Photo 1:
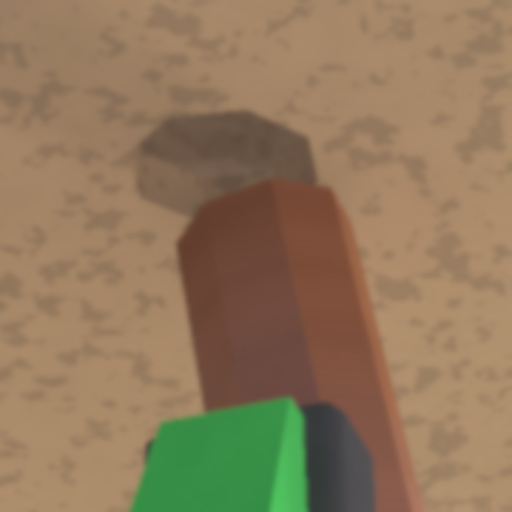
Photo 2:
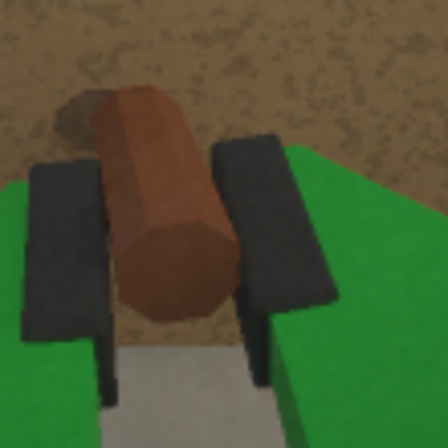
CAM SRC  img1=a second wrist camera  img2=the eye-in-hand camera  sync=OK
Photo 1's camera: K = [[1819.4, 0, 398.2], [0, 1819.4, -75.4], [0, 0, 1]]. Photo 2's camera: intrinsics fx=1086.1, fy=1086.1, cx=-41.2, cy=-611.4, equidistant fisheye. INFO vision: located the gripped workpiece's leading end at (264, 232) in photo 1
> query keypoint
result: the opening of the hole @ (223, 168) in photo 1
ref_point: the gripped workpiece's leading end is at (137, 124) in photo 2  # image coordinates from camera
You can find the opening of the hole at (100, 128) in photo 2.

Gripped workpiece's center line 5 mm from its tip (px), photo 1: (283, 321)
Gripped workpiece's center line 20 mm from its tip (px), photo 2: (161, 210)
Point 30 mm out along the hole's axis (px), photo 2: (114, 327)
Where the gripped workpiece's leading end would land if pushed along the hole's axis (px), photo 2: (135, 115)
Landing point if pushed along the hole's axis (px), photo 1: (264, 202)
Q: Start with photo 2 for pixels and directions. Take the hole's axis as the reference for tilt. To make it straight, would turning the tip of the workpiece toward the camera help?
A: Yes
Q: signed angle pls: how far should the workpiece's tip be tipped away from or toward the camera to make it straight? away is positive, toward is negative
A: -10°
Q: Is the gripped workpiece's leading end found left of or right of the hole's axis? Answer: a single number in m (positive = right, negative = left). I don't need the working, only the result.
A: 0.003
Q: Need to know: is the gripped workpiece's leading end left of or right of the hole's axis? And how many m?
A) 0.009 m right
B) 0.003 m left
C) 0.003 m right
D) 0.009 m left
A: C
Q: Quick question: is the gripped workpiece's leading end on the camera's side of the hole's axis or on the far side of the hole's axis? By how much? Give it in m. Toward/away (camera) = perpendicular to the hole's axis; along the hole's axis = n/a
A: 0.001 m to the camera's side
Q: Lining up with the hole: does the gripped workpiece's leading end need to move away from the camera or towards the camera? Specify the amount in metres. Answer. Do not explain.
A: 0.001 m away
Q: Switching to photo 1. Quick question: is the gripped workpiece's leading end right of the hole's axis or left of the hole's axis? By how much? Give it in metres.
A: 0.002 m right
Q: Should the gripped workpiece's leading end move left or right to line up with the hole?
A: Left
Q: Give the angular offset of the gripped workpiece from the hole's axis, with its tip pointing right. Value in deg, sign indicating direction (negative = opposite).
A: -10
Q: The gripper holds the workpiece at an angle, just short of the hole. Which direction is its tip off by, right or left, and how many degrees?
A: Left, 10 degrees
